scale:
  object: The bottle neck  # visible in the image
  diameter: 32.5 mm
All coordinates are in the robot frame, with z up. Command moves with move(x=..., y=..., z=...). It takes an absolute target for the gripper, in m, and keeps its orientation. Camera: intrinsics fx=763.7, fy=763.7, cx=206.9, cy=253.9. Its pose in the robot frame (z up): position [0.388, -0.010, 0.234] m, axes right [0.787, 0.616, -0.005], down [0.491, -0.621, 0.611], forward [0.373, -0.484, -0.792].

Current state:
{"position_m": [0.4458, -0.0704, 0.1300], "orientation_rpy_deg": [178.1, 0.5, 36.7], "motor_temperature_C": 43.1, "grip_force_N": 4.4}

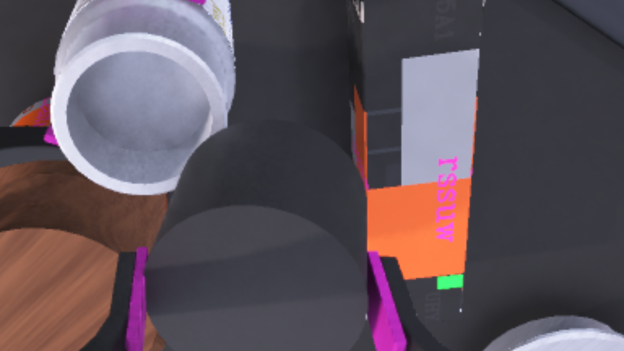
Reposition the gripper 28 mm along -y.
move(x=0.4458, y=-0.0984, z=0.1300)
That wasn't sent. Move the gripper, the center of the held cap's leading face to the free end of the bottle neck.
move(x=0.4164, y=-0.0729, z=0.1265)
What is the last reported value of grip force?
4.4 N
